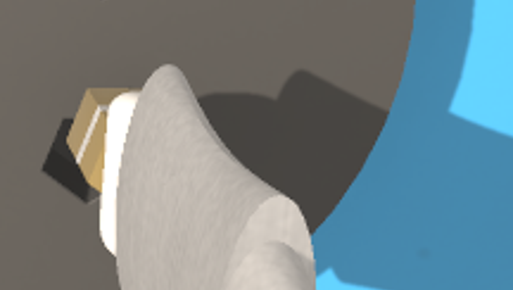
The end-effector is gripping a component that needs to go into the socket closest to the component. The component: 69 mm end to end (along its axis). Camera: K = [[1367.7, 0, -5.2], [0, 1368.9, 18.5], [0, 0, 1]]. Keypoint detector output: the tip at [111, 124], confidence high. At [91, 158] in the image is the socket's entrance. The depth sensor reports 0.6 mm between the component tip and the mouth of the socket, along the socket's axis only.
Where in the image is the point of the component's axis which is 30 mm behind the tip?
[185, 242]

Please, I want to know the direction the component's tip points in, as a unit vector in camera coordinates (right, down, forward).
[-0.13, -0.26, 0.96]

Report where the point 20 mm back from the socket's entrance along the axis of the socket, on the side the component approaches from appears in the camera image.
[111, 243]

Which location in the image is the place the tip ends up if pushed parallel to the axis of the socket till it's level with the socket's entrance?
[111, 122]

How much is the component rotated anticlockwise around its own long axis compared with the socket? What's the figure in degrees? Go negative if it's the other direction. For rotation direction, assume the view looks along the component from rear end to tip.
0

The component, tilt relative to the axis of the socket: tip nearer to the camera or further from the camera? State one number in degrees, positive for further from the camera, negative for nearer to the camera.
+1

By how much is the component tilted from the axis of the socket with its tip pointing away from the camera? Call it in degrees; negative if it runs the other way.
+1

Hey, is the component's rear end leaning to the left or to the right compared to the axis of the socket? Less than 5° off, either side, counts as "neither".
Right

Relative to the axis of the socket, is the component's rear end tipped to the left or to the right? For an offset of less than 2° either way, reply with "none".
Right

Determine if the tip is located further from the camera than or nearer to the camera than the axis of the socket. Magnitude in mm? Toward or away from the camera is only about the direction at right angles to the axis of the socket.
Nearer, 3.5 mm
